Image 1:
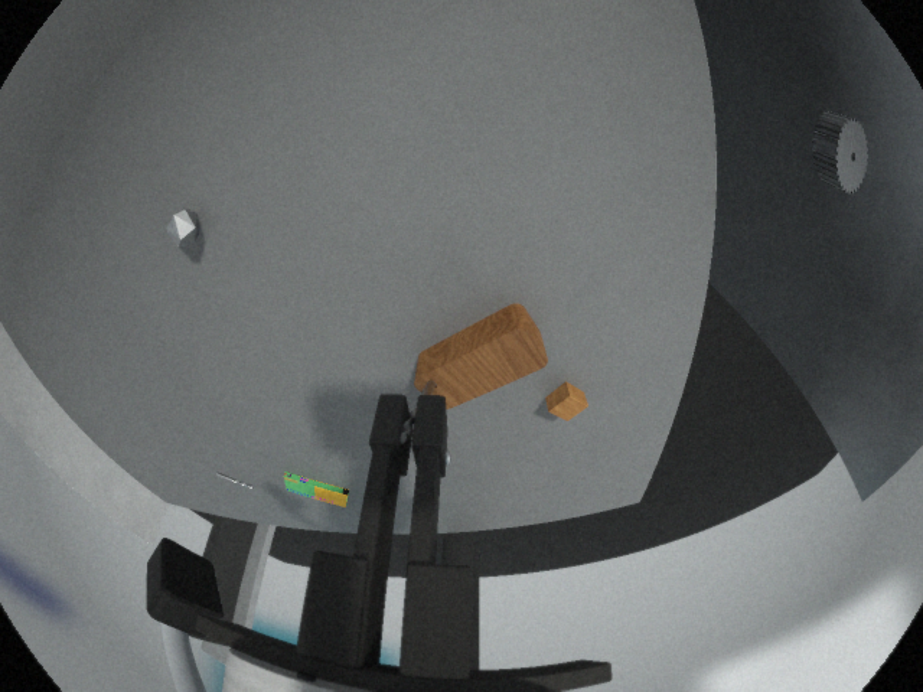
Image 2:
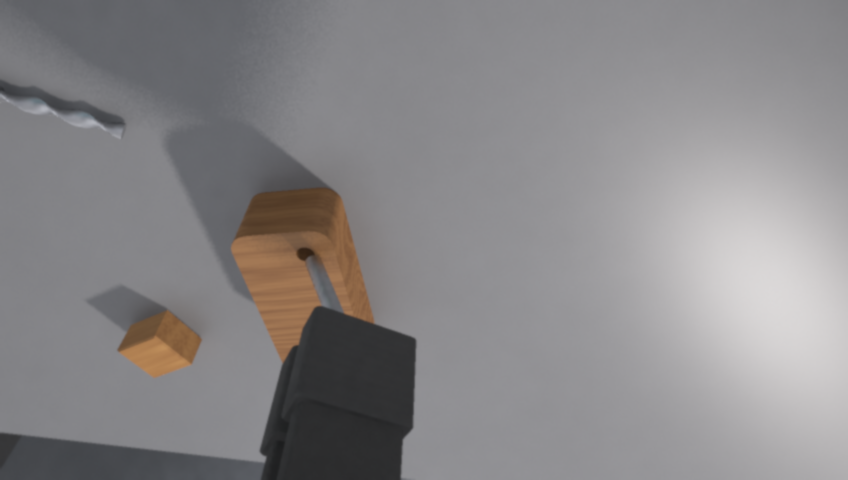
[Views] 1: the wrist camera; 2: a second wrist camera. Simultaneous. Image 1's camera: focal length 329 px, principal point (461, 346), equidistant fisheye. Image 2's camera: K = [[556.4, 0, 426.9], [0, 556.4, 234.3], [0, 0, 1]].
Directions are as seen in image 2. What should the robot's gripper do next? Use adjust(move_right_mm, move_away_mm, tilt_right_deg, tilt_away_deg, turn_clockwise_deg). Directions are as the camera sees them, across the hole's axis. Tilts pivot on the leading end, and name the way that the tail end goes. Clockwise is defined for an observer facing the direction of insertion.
adjust(-2.1, -0.4, -27, 1, 0)
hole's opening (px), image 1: (432, 385)
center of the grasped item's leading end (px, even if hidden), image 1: (431, 384)
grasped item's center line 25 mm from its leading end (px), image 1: (420, 404)
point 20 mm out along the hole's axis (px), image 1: (428, 417)
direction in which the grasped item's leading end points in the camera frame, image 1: [0.10, -0.24, 0.97]
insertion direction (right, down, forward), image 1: [0.01, -0.64, 0.77]
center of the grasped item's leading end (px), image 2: (312, 260)
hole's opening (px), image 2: (305, 254)
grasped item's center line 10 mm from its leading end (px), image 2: (323, 287)
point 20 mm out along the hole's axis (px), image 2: (290, 309)
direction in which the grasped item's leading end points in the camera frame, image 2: [-0.42, -0.68, 0.61]
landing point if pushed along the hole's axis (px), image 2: (313, 257)
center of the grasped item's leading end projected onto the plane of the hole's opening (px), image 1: (431, 382)
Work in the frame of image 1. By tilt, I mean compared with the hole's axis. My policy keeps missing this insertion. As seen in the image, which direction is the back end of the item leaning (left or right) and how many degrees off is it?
Left, 8 degrees
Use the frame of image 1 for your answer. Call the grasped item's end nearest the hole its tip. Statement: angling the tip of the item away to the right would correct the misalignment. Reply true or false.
false
